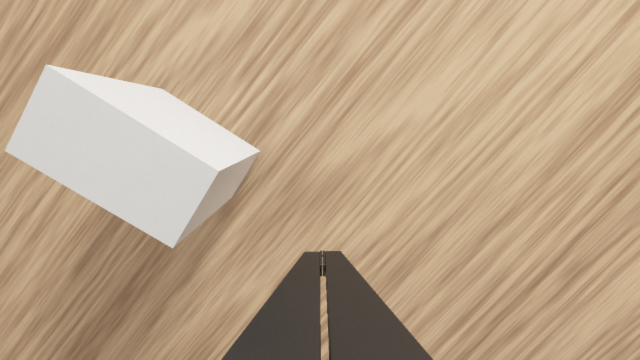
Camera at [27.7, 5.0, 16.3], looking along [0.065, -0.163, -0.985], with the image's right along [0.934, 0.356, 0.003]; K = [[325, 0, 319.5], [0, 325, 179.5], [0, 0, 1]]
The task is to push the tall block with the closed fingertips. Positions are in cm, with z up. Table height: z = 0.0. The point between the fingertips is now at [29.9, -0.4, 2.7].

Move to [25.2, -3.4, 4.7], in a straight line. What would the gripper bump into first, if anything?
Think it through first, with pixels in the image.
Path of the gripper's tip: [322, 255] to [183, 304]
Height above the table: 2.7 cm to 4.7 cm
Nothing is in the way.
Answer: Nothing
